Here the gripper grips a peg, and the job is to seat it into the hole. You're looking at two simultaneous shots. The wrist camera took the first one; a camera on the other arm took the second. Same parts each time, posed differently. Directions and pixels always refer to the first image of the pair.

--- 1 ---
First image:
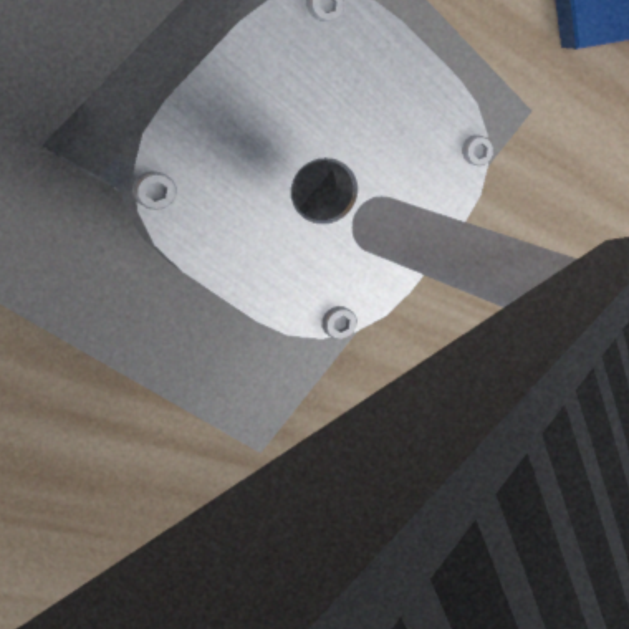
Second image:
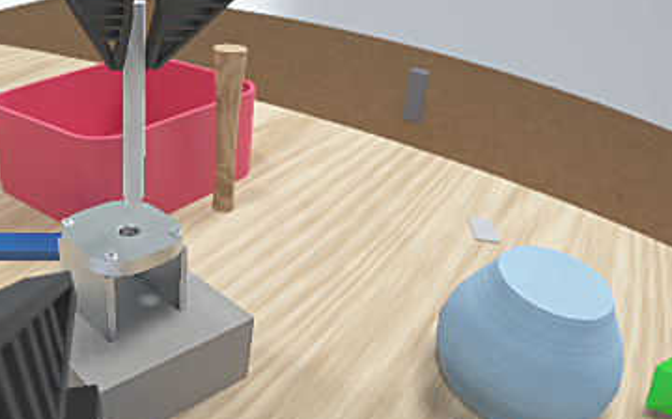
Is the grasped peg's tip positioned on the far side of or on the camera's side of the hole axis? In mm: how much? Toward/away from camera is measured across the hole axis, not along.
1 mm to the far side
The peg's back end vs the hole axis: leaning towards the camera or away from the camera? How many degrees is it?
3° away
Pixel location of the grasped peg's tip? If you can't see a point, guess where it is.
[362, 218]
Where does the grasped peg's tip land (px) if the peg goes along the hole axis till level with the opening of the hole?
[328, 205]

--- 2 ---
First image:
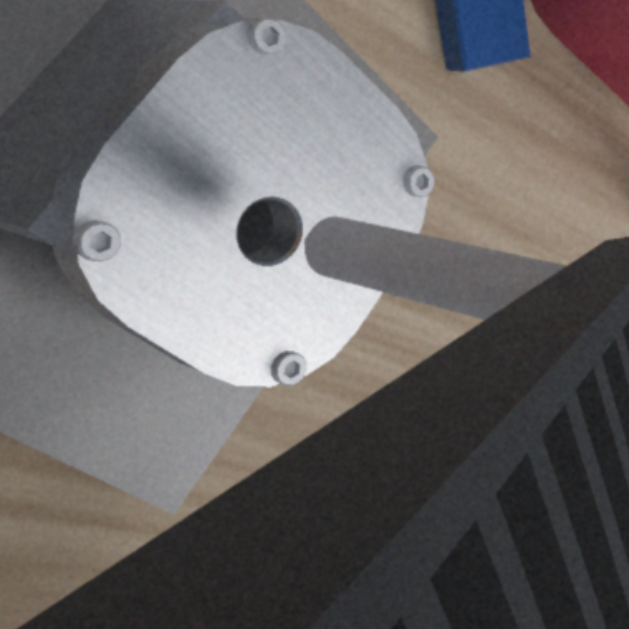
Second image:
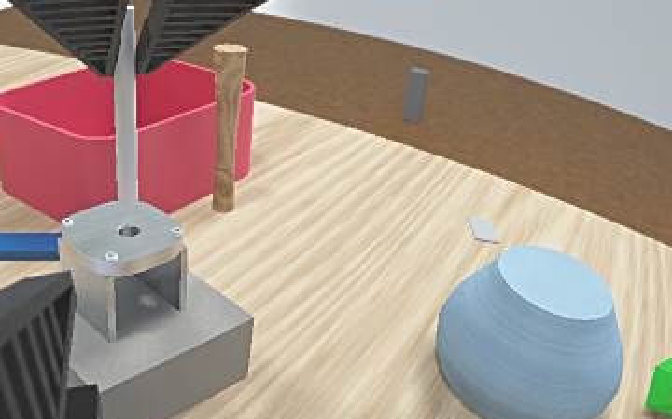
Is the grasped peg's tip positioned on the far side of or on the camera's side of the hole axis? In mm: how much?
0 mm
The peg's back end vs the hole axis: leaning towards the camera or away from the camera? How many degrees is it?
0°
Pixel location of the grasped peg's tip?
[311, 241]
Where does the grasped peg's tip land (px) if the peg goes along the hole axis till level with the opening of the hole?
[270, 231]

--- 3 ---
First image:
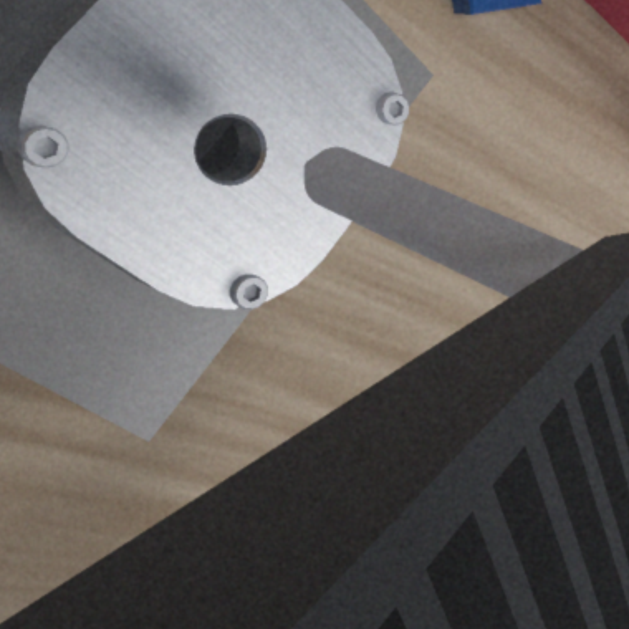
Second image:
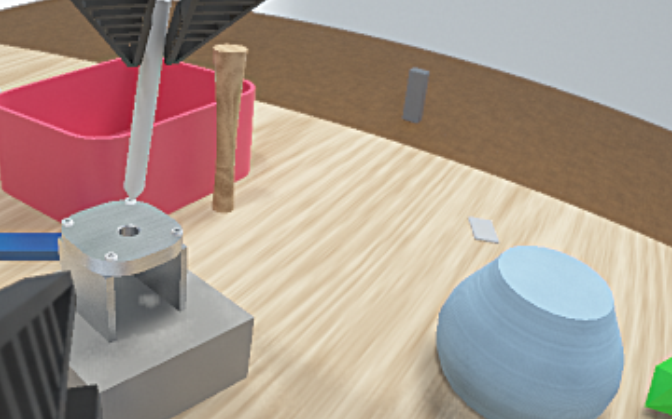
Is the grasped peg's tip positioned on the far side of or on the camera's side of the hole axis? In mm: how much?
4 mm to the far side
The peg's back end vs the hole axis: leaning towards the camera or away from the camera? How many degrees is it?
5° away
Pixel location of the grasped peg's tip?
[311, 167]
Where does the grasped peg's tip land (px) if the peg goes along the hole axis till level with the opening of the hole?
[261, 154]

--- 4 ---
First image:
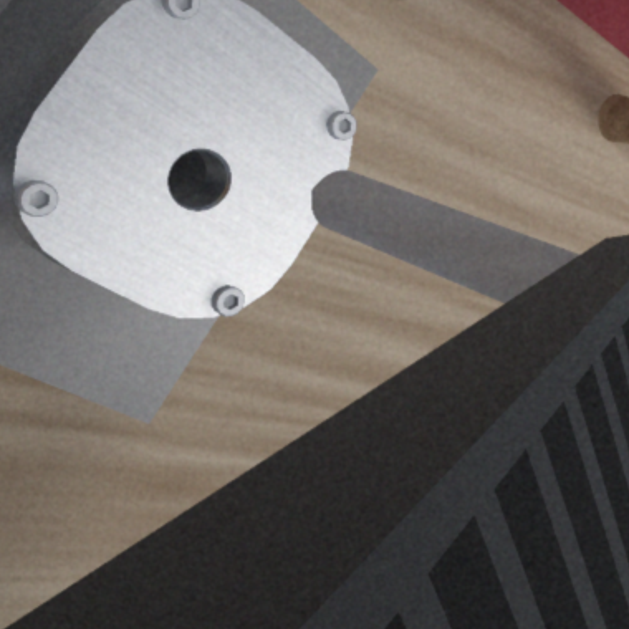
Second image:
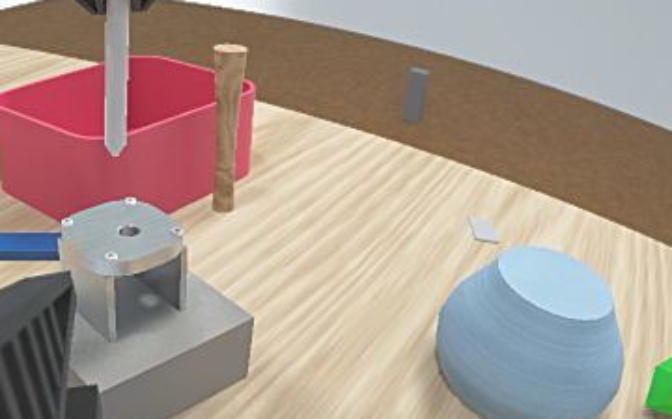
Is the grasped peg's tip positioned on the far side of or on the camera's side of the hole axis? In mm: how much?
3 mm to the camera's side
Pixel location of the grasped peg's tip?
[318, 191]
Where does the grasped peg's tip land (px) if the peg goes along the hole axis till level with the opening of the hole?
[187, 153]

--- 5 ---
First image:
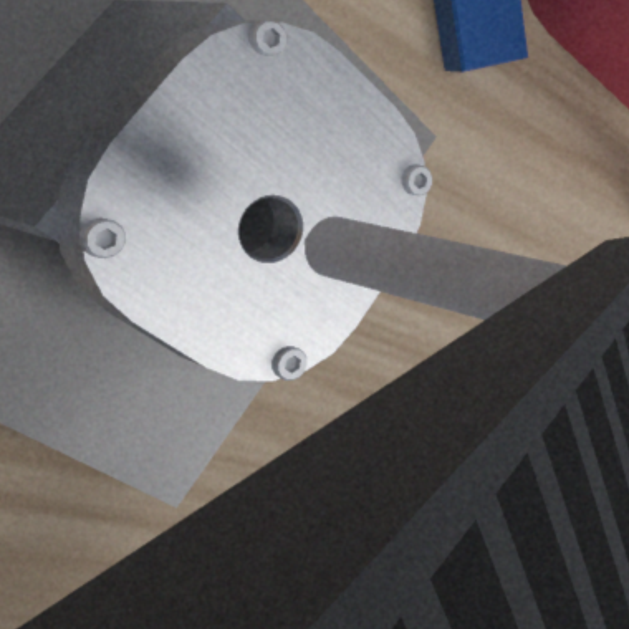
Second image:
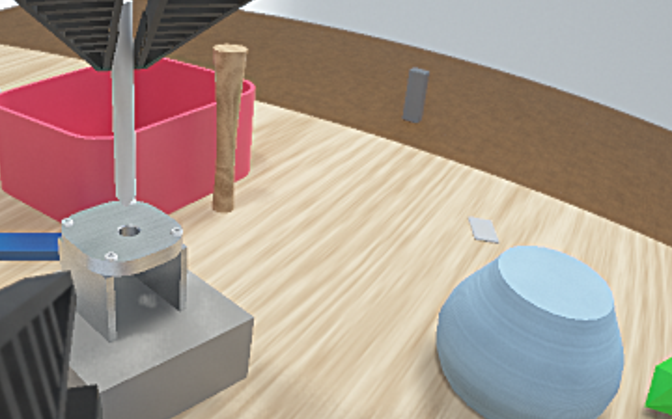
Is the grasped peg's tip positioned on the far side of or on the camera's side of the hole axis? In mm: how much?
2 mm to the camera's side
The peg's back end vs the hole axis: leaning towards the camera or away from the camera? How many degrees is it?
0°
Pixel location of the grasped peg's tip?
[311, 241]
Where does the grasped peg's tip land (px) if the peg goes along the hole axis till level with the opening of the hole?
[258, 228]

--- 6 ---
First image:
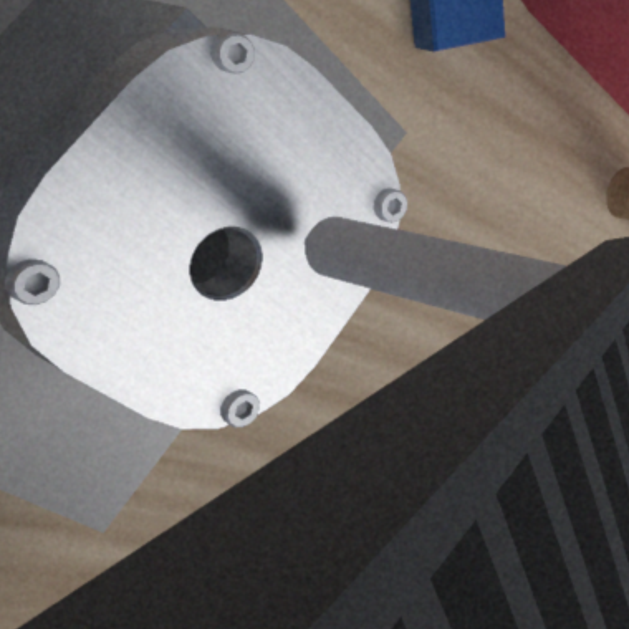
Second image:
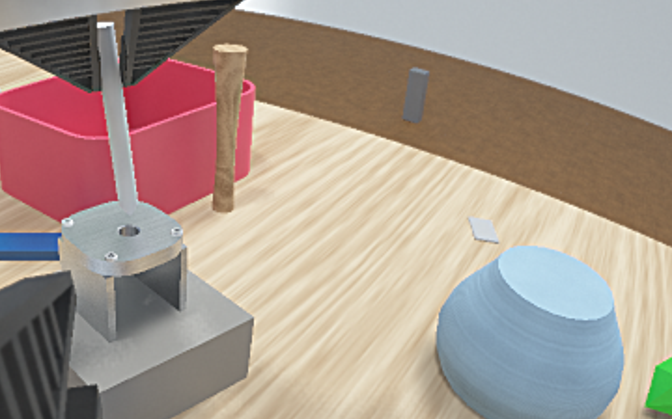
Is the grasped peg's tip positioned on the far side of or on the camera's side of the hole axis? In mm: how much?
7 mm to the far side
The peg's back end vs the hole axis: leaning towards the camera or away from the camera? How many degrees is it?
5° towards
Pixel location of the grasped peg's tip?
[311, 241]
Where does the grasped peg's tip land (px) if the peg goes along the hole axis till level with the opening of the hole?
[302, 238]
